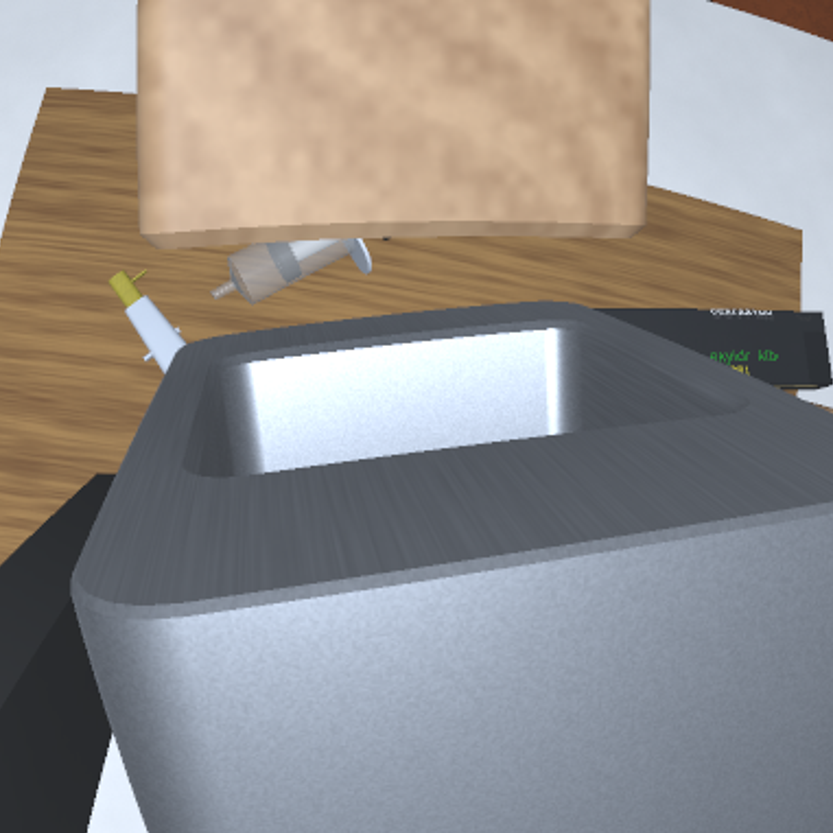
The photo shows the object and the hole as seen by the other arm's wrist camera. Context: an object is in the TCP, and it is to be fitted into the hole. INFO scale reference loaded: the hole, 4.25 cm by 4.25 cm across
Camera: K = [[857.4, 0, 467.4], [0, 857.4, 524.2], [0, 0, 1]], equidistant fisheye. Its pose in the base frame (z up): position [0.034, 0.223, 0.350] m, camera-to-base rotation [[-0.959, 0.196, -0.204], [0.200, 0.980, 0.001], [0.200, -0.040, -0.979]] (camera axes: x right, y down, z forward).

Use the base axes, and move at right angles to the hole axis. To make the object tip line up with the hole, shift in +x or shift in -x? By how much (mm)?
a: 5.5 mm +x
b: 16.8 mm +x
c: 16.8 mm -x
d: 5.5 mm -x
d
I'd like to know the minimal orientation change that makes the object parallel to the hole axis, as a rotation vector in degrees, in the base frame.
[-1, 2, 4]
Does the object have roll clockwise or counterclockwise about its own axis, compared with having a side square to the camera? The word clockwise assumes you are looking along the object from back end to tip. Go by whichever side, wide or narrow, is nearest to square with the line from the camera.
counterclockwise
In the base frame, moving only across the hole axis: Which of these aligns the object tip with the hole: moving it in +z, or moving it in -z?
+z
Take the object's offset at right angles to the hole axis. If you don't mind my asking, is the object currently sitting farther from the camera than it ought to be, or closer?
farther
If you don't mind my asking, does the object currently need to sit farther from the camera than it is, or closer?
closer
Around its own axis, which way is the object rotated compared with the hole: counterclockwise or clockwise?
counterclockwise
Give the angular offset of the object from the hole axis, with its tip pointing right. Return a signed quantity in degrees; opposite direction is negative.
-4
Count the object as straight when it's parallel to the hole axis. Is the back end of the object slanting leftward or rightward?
It slants rightward.
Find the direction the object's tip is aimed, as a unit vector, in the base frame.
[0.12, 0.91, -0.40]
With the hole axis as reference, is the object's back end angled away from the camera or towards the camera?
away
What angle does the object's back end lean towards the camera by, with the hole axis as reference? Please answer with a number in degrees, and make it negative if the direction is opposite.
-2
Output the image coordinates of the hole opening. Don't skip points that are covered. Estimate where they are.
x=435, y=373
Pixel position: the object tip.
x=356, y=230
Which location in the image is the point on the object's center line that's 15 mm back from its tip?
x=356, y=75
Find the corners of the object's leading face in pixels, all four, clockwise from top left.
x=150, y=236, x=469, y=223, x=638, y=239, x=157, y=250
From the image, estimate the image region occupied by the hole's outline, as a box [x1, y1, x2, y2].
[192, 319, 755, 478]
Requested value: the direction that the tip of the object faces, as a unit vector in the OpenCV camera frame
[-0.01, 0.93, 0.37]
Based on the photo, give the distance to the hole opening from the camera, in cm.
8.1 cm
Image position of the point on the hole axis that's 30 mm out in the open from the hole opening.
x=414, y=51
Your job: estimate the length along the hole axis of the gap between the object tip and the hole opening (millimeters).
13.8
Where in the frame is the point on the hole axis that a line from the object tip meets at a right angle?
x=425, y=227
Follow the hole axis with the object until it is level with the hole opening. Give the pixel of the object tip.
x=368, y=368
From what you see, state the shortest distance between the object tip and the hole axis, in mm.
7.9
